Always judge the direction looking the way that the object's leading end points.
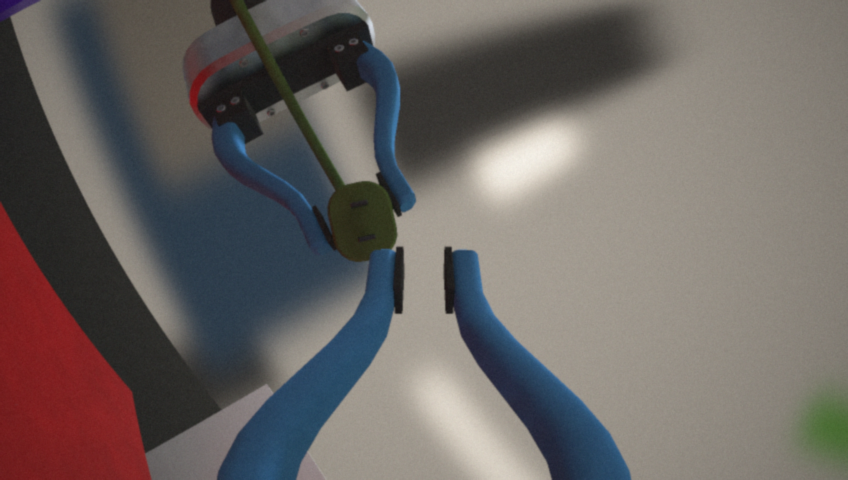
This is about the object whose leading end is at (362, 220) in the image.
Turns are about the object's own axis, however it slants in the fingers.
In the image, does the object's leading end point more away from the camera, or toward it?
Toward
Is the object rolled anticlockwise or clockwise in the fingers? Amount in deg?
Anticlockwise, 15 degrees
